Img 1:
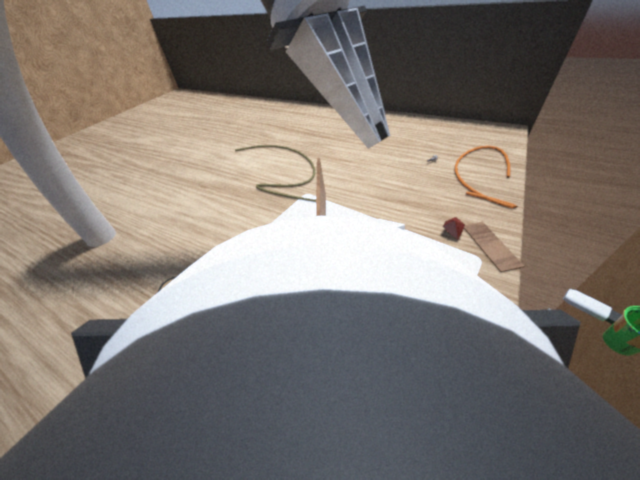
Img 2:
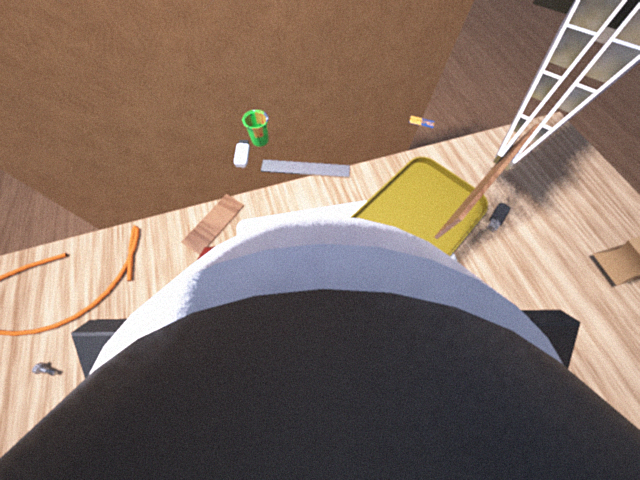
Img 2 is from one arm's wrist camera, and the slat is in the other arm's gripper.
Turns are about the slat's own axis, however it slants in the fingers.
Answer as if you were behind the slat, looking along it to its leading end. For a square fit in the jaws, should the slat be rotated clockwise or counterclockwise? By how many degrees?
7 deg clockwise
